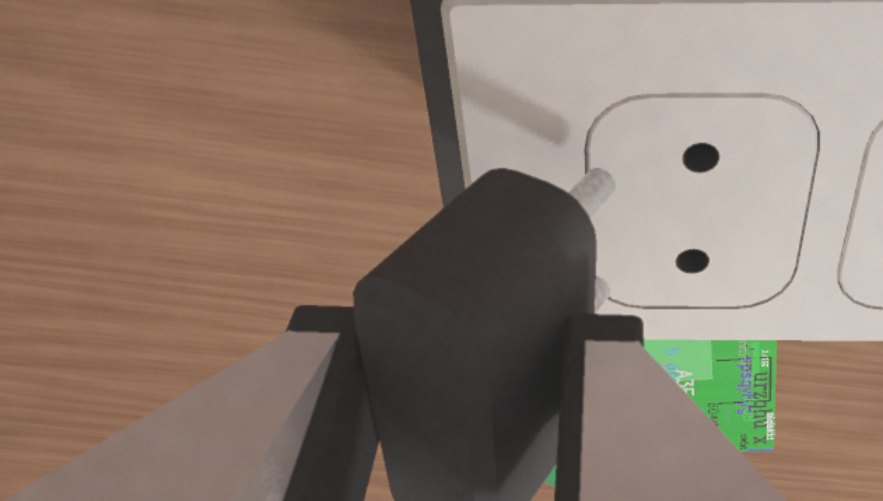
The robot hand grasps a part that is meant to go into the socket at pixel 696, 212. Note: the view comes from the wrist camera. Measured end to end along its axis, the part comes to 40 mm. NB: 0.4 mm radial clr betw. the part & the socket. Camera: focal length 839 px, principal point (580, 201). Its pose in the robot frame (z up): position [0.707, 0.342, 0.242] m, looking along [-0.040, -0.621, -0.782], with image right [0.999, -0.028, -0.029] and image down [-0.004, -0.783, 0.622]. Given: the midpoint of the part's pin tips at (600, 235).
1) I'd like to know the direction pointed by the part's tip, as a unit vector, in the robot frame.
[0.47, -0.03, -0.88]
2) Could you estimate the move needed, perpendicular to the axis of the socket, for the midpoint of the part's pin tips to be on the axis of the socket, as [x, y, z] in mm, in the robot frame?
[13.6, 0.3, 0.0]
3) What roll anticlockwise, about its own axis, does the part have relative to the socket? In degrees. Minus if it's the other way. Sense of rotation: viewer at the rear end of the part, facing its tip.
-2
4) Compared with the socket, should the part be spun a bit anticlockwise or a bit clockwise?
anticlockwise
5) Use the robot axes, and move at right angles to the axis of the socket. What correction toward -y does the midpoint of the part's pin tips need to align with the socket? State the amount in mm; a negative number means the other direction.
-0.3
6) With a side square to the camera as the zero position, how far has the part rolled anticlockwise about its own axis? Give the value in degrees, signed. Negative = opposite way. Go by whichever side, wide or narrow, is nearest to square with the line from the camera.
29
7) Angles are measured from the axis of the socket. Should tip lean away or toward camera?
toward
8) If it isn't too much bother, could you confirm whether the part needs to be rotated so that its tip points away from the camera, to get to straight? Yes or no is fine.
No
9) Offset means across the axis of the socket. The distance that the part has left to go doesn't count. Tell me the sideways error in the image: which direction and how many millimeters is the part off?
Left, 13.6 mm
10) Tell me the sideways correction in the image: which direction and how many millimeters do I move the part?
Right, 13.6 mm
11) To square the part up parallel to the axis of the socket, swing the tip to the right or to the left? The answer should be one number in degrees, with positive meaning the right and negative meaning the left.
-28
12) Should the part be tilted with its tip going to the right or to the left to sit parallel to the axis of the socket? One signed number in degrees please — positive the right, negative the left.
-28
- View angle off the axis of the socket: 40°
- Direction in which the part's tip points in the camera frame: [0.50, -0.52, 0.69]
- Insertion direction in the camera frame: [0.03, -0.62, 0.78]
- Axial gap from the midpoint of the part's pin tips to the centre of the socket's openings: 4.6 mm
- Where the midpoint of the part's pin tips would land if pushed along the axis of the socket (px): (601, 214)
